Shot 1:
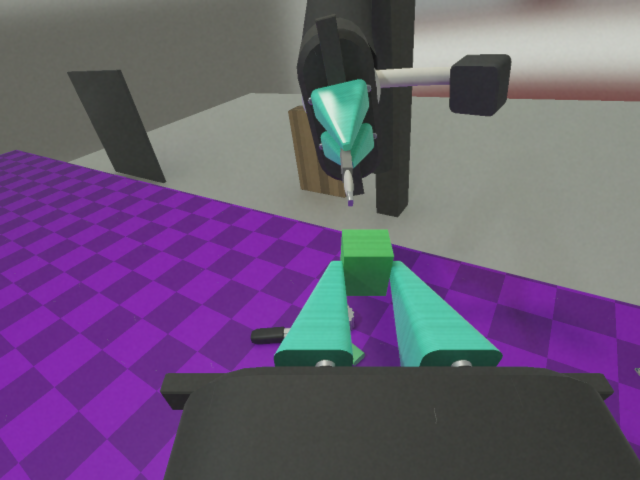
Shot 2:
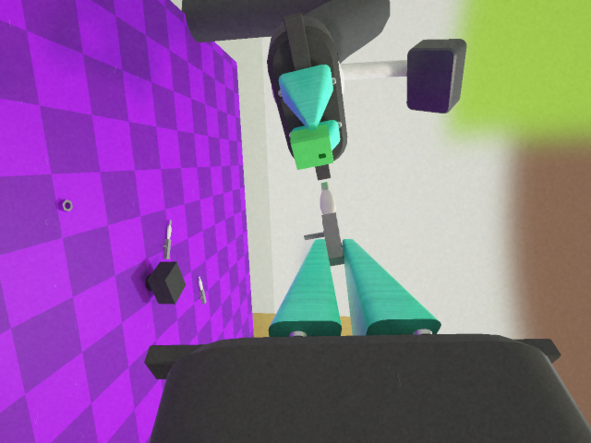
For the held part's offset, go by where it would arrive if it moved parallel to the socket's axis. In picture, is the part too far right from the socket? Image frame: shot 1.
No
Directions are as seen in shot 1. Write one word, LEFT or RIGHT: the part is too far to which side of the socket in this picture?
LEFT
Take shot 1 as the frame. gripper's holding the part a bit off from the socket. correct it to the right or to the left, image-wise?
to the right
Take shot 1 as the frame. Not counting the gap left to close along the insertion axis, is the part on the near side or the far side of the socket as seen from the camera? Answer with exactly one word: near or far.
far
